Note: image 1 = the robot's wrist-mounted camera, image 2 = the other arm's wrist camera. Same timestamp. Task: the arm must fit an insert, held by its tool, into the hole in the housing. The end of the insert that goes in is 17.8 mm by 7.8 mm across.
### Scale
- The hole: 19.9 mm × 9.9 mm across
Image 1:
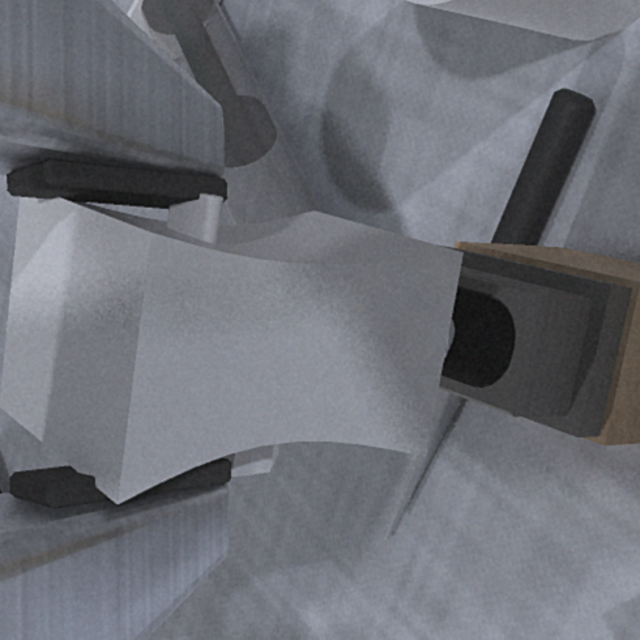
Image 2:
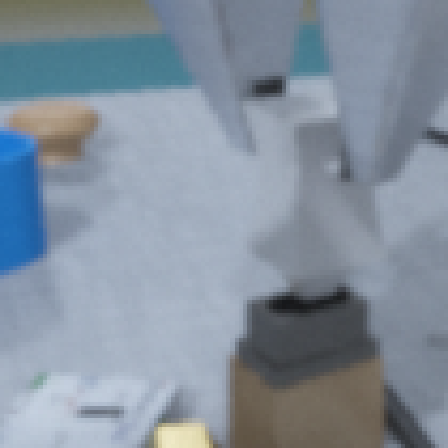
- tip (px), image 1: [426, 325]
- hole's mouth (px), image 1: [445, 329]
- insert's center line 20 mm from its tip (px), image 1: [287, 327]
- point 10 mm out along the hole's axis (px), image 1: [383, 325]
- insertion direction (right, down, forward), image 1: [0.69, 0.07, 0.72]
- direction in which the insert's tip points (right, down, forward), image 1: [0.71, 0.00, 0.70]
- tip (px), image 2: [316, 292]
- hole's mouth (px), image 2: [308, 299]
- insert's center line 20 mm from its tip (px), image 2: [316, 208]
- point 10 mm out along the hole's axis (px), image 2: [309, 258]
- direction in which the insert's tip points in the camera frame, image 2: [-0.02, 0.93, 0.37]
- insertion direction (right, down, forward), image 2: [-0.06, 0.90, 0.43]
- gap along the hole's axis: 1.1 mm
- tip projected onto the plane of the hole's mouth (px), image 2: [316, 297]
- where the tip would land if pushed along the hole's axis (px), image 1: [432, 325]

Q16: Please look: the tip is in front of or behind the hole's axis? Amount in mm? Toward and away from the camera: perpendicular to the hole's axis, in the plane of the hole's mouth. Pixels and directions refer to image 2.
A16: behind, 1.3 mm

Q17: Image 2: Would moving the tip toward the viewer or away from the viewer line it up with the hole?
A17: toward

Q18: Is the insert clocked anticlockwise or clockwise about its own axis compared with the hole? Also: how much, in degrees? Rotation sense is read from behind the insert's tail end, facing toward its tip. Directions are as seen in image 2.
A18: clockwise, 2 degrees

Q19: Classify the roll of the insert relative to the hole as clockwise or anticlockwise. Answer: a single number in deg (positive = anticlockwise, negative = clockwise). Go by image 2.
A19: -2

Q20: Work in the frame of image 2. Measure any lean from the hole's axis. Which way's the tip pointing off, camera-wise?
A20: Toward the camera.

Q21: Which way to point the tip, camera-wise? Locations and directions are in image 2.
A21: Away from the camera.

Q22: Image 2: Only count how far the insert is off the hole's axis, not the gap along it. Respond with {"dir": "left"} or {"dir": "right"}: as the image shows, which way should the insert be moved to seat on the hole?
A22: {"dir": "left"}

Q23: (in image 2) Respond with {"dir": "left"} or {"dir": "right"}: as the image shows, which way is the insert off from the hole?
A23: {"dir": "right"}

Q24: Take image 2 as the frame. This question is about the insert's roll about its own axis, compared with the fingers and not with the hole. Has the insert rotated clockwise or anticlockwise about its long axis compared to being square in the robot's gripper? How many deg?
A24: clockwise, 16 degrees

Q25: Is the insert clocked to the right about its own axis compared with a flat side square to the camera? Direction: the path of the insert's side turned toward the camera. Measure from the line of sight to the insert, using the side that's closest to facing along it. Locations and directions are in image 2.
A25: yes

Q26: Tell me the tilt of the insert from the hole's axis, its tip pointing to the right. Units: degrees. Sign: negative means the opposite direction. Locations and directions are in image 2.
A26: 2
